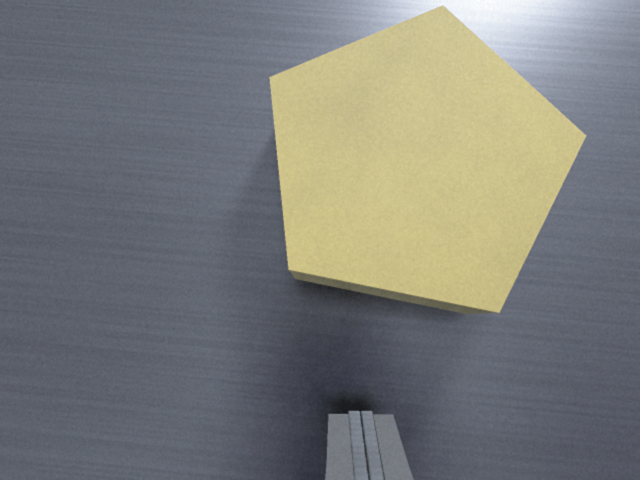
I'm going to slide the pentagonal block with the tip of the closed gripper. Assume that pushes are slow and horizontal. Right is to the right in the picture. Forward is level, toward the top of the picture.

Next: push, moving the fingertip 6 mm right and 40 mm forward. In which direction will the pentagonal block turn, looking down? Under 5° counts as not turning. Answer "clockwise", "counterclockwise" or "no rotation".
no rotation

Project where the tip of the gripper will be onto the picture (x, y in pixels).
(384, 245)
